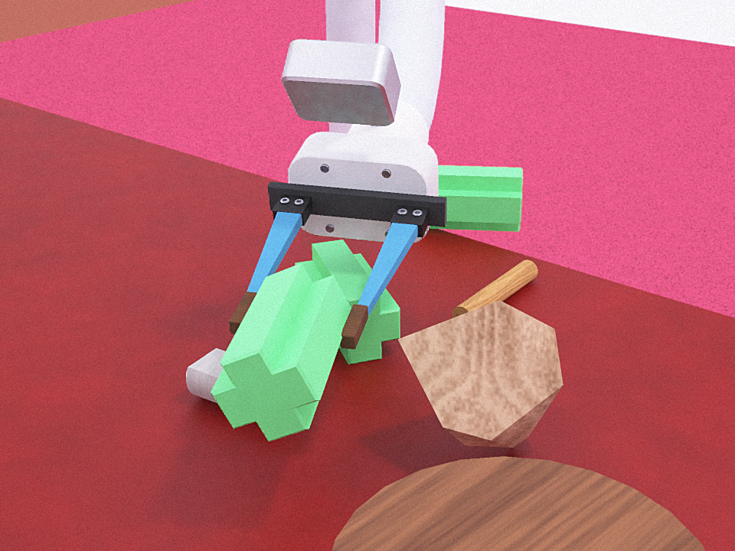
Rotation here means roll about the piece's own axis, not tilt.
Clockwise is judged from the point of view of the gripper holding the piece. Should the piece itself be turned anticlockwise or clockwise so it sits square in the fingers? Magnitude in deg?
Anticlockwise, 26 degrees

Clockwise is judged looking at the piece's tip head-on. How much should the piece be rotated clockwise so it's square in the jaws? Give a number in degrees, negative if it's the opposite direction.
+26

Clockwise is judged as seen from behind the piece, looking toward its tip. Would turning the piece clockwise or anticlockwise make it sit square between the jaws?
Anticlockwise

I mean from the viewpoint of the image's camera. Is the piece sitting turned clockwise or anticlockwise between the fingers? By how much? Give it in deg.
Anticlockwise, 26 degrees
